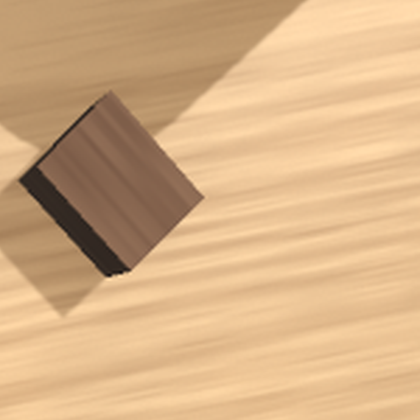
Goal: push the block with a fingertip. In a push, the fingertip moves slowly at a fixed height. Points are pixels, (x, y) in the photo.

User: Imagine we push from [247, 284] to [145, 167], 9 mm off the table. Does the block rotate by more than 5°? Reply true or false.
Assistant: true
